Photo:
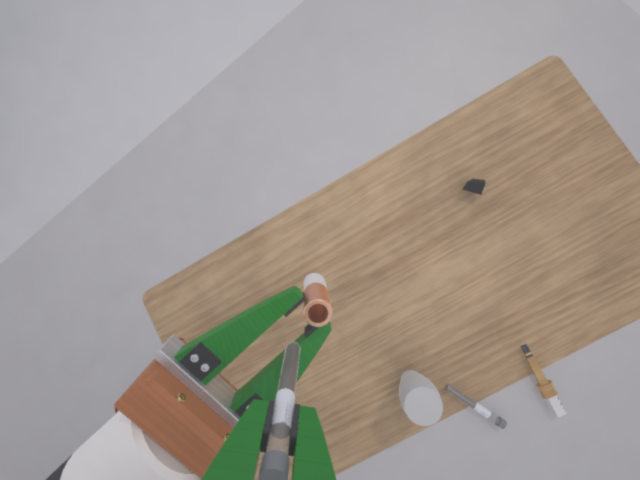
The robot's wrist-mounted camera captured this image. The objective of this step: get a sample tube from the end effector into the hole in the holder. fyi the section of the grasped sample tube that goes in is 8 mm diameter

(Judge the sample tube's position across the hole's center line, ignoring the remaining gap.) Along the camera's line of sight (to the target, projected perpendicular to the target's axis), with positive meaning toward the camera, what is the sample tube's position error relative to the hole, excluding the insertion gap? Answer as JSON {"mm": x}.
{"mm": -17.8}
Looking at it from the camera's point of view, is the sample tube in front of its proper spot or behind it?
behind
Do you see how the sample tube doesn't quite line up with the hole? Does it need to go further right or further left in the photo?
It needs to go further right.
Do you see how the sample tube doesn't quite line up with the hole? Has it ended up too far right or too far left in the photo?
It's ended up too far left.
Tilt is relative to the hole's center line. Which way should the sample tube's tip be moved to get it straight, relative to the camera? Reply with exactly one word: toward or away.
away
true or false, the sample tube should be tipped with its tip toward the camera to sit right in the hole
false
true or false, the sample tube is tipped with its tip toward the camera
true
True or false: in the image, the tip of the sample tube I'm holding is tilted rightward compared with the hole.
True
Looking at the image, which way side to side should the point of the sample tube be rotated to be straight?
Left
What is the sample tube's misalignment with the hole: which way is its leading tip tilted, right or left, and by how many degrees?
Right, 4 degrees
